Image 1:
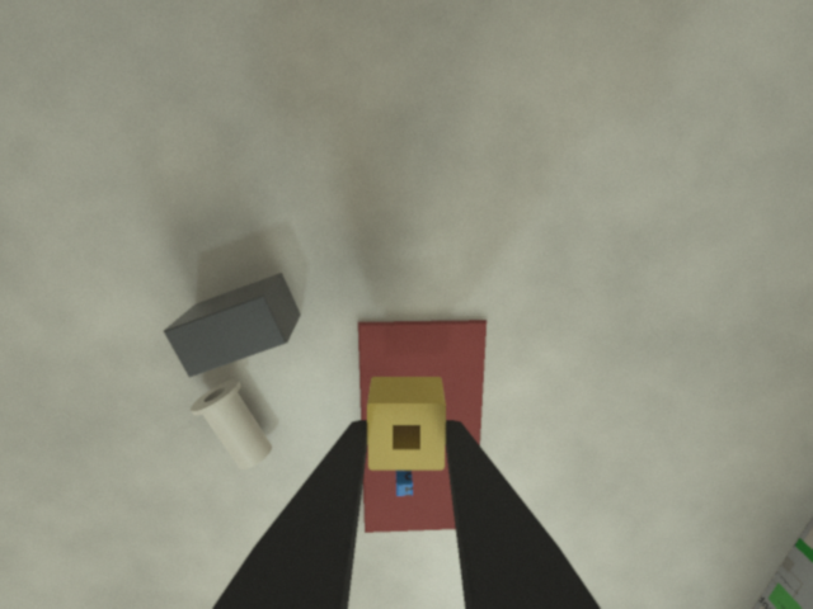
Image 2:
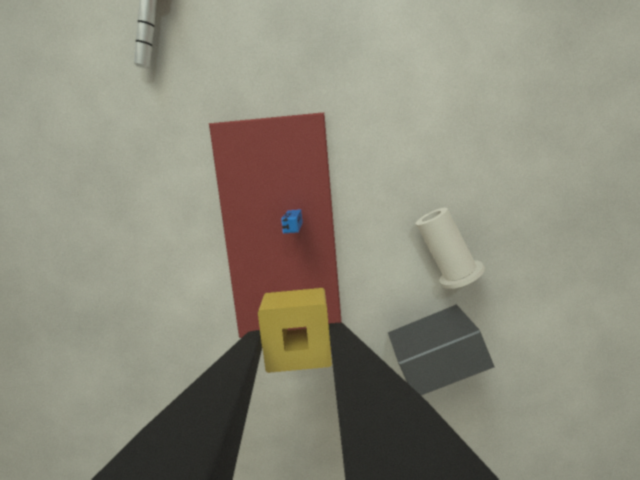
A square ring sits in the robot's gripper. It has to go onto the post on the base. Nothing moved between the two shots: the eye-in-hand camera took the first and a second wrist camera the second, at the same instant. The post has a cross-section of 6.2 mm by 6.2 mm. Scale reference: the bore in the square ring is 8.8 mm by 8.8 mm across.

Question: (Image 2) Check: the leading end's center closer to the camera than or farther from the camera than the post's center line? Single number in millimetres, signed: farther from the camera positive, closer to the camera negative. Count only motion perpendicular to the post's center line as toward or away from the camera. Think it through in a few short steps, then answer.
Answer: Image 2: leading end at (297, 318), post at (289, 225)
Image 1: leading end at (406, 407), post at (404, 490)
Let g be the gap along the axis, d the offset away from image 2's camera, and s the offset to the right in image 2
s ≈ 14.2 mm
In image 2 it looks 30.5 mm out along the axis: 0.19 g + 0.95 d - 0.24 s = 30.5
In image 1 it looks -26.9 mm out along the axis: 0.63 g - 0.7 d - 0.34 s = -26.9
Solving: g = 3.8 mm, d = 34.9 mm
Final answer: 34.9

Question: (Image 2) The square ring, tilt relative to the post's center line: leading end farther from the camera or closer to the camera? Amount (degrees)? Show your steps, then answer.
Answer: Leading end at (297, 318)
10 mm back along its center line: (296, 329)
If it were straight, that would be at (295, 329)
The difference has a component of 0.5 px closer to the camera
At about 2.46 px/mm, that's 0.5 / 2.46 = 0.2 mm
Its back end leans asin(0.2 / 10) = 1° that way, so its leading end points farther from the camera
Final answer: 1 degree farther

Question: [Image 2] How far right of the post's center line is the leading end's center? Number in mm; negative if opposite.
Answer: 14.2
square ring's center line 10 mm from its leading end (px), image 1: (406, 423)
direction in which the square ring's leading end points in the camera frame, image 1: [0.00, -0.31, 0.95]
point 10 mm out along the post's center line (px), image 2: (286, 230)
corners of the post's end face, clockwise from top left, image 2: (282, 220), (295, 219), (296, 231), (284, 232)
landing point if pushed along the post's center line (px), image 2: (297, 315)
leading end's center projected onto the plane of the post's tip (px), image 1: (405, 402)
